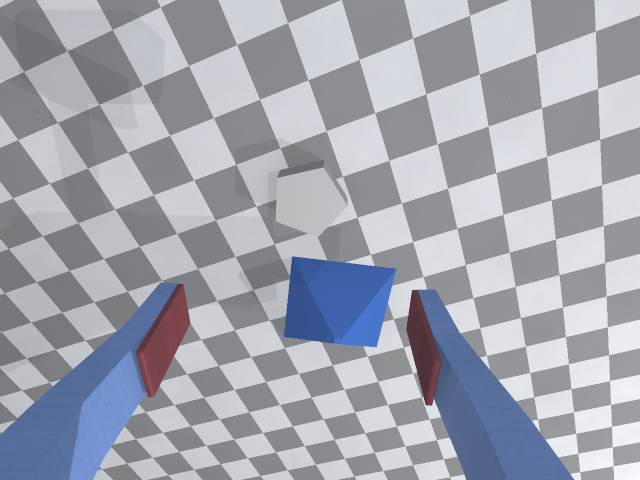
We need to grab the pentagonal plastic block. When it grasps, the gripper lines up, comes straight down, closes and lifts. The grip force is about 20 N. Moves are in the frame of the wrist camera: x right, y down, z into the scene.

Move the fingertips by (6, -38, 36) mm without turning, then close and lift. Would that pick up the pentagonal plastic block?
No

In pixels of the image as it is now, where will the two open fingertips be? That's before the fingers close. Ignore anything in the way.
(227, 206) and (403, 210)
